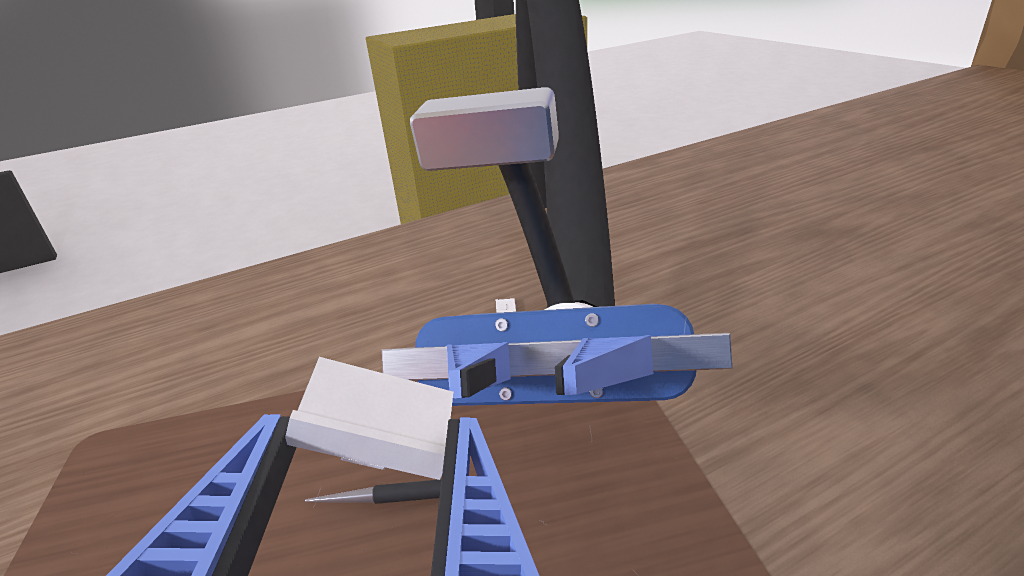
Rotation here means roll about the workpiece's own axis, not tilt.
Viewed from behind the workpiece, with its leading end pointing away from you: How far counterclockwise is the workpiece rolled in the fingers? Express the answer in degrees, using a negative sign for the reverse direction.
-18.8
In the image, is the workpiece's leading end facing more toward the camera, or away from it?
away
